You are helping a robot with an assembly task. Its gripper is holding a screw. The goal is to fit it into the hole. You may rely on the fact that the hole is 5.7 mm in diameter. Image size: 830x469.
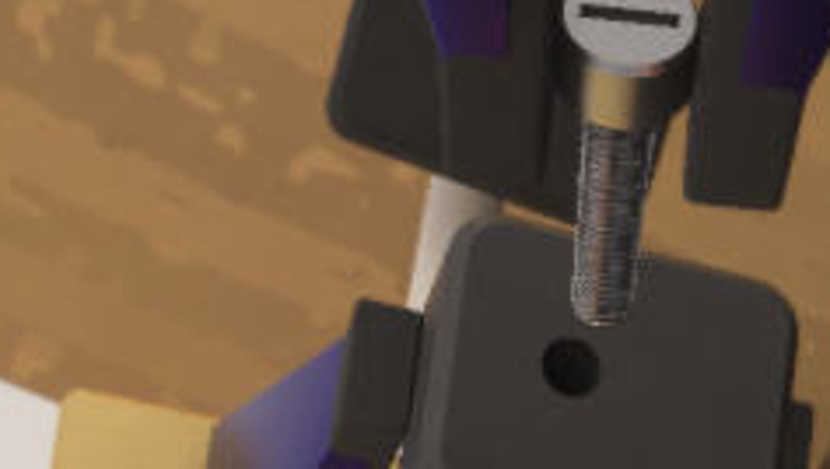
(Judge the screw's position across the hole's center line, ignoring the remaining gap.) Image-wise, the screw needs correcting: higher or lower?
Higher
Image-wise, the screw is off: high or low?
Low
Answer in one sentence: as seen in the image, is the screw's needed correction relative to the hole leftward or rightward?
Its needed correction is rightward.
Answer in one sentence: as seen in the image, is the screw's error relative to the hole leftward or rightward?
Its error is leftward.
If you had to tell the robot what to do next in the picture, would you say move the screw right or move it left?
I'd say move it right.
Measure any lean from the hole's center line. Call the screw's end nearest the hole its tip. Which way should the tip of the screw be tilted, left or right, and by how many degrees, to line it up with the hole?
Left, 11 degrees
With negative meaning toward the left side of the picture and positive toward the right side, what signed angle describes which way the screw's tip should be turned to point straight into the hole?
-11°
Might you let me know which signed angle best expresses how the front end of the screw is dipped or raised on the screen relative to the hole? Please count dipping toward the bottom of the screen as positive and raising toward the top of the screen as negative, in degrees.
+18°
